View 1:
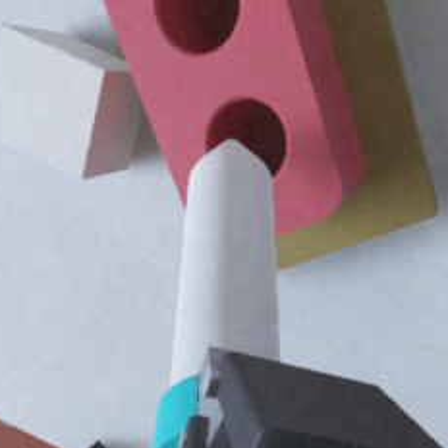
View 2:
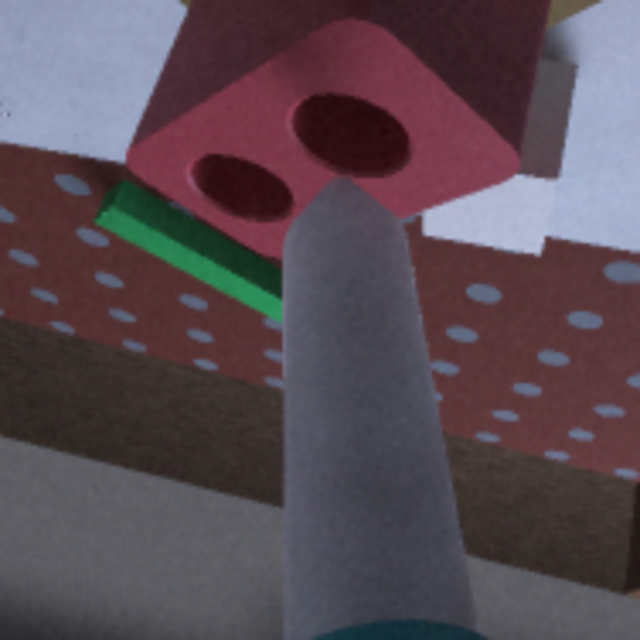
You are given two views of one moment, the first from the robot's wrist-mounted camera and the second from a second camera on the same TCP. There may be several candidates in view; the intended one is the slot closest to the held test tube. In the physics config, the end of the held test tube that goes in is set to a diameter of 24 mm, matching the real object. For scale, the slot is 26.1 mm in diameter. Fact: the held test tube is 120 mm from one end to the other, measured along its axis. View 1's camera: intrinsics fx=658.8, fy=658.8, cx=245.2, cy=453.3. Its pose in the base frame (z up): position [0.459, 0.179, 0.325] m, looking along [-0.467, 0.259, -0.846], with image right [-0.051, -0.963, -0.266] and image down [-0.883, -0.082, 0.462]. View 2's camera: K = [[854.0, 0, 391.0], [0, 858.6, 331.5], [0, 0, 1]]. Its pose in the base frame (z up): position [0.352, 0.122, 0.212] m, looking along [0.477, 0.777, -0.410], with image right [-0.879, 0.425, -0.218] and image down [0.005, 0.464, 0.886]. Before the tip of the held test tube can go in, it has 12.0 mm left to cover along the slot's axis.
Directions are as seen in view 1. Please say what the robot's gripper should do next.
Tilt the held test tube's rear end 28° toward the top of the picture and 9° to the far side, pivoting on its tip. Shift the held test tube 1 mm to the near side. Then push it straight in.
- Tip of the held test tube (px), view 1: (231, 149)
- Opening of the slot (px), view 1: (246, 144)
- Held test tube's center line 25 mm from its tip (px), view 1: (230, 195)
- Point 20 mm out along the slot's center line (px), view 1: (228, 149)
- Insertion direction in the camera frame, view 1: [0.27, -0.46, 0.85]
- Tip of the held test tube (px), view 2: (340, 188)
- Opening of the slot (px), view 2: (349, 138)
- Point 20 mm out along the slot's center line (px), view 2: (326, 216)
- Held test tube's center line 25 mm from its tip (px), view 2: (347, 261)
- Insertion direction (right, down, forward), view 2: [0.22, -0.89, 0.41]
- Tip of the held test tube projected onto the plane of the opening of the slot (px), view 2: (353, 142)
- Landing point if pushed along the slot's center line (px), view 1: (242, 146)

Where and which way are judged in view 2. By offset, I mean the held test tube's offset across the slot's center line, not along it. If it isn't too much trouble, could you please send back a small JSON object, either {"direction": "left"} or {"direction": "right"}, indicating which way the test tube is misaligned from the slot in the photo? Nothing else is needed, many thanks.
{"direction": "right"}

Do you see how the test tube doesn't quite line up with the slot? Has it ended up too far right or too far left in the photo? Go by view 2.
It's ended up too far right.
